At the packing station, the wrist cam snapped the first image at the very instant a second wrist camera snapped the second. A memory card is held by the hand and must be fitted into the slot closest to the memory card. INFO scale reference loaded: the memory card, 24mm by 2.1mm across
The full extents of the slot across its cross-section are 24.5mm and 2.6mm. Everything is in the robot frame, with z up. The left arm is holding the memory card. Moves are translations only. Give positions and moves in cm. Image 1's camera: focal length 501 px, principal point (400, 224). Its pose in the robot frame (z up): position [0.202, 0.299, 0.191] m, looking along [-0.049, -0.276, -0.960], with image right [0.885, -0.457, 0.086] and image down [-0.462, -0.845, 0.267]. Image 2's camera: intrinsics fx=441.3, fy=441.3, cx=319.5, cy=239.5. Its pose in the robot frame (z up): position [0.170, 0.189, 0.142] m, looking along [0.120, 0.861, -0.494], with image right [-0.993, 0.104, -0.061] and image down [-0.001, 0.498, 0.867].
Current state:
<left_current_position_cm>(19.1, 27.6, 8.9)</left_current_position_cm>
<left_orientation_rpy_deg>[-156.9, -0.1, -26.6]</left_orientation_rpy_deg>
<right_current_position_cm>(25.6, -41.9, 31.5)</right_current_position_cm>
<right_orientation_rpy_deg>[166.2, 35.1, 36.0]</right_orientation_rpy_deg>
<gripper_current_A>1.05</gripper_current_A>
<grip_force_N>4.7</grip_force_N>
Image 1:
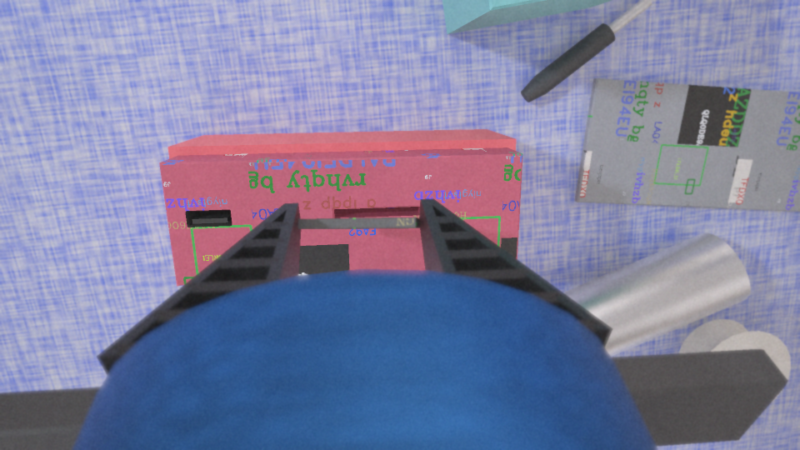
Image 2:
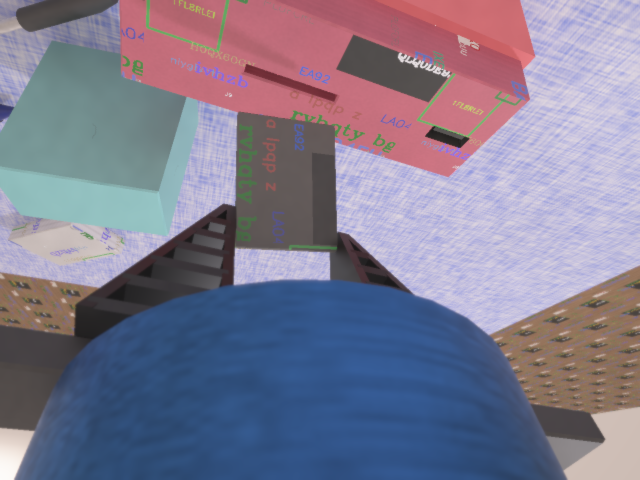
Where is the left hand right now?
(19.1, 27.6, 8.9)
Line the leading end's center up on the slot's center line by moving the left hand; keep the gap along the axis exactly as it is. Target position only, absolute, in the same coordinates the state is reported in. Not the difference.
(19.1, 27.6, 8.9)
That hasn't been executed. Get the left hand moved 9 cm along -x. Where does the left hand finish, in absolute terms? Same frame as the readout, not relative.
(10.1, 27.6, 8.9)
